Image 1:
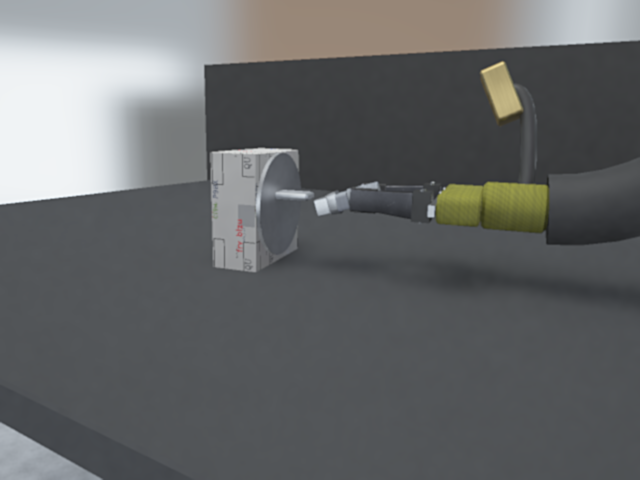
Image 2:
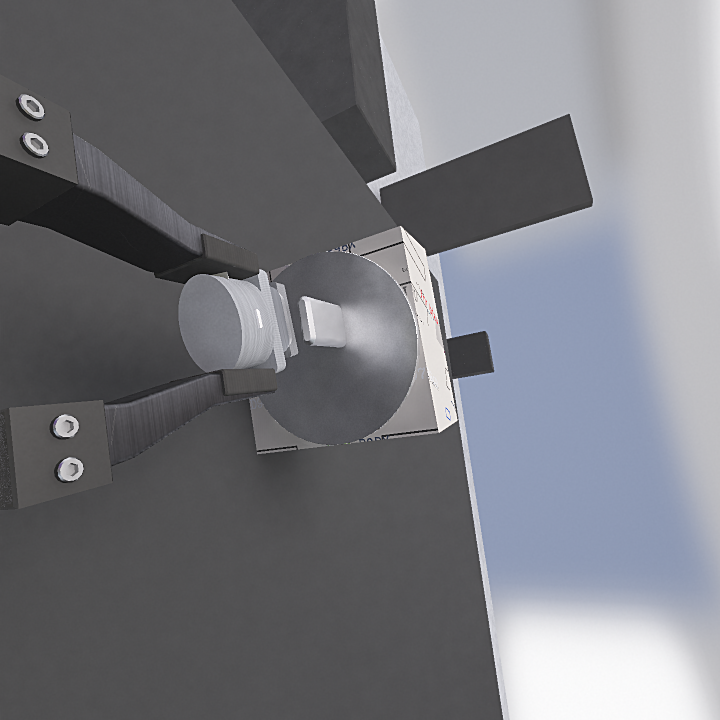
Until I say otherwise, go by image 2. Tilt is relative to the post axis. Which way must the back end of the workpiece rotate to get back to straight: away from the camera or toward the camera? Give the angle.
Away from the camera, 19°
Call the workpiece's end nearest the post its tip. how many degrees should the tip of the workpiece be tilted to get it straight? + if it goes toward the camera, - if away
+19°
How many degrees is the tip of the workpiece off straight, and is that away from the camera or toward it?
19°, away from the camera
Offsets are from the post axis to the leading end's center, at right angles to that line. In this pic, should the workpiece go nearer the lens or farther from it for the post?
Nearer
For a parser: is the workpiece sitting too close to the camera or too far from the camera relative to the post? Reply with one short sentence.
It is too far from the camera.
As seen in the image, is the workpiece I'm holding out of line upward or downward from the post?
downward
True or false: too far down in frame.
True
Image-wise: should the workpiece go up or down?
Up
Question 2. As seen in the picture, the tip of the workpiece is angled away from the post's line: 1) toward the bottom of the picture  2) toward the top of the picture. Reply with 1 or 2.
2
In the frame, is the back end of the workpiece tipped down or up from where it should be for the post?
down
